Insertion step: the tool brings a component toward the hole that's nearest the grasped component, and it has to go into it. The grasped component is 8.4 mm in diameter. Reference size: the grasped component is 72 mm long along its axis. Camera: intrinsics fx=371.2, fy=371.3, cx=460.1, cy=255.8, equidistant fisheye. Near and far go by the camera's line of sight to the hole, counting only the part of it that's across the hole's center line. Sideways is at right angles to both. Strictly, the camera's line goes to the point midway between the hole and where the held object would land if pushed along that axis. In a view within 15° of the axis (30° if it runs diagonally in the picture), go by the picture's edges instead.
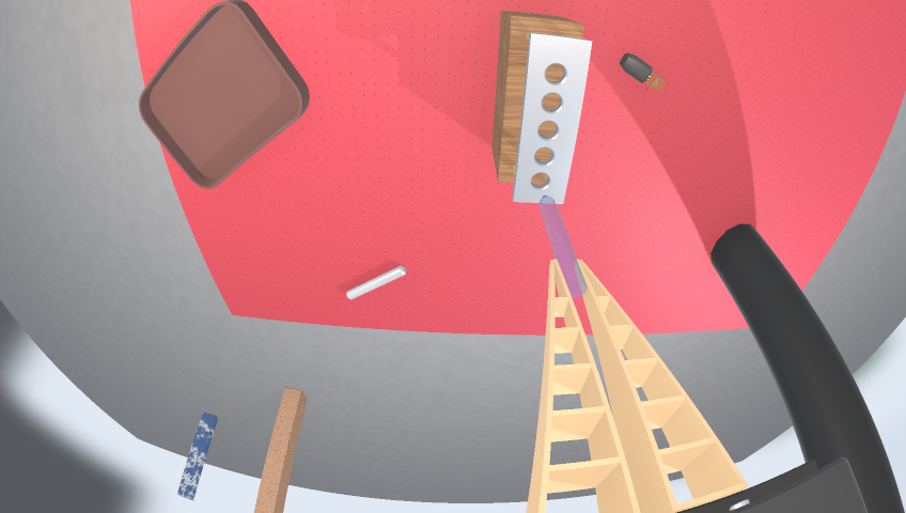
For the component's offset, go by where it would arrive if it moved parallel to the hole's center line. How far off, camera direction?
3.3 mm too far from the camera.
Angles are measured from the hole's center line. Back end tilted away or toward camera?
toward
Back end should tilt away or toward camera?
away
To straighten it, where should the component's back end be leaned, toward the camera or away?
It should be leaned away from the camera.
